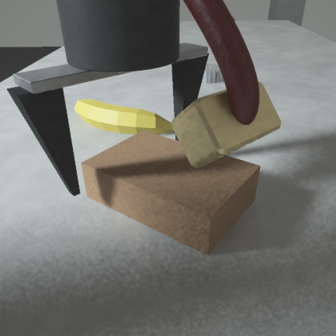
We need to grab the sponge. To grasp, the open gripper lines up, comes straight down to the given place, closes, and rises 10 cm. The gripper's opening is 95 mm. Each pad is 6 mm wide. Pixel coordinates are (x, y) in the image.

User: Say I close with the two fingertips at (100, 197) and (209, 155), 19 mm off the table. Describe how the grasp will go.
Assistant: It's held firmly, and lifts cleanly.
